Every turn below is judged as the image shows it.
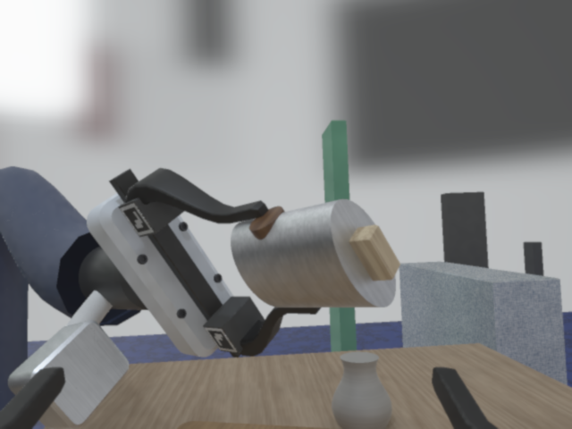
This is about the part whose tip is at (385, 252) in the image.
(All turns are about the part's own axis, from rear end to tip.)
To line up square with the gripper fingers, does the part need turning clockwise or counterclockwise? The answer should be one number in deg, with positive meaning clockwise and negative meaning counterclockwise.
4

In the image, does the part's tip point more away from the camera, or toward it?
toward
